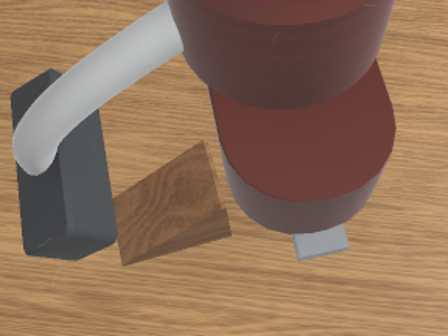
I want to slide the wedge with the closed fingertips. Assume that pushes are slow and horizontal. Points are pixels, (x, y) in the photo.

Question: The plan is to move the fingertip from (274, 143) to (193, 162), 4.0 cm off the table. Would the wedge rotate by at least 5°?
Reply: Yes.
